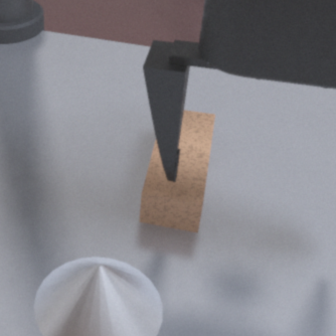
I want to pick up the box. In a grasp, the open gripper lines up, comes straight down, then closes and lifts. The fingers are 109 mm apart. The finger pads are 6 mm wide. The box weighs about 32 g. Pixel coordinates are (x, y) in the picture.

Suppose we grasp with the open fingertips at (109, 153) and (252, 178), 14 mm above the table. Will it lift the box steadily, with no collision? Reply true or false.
true
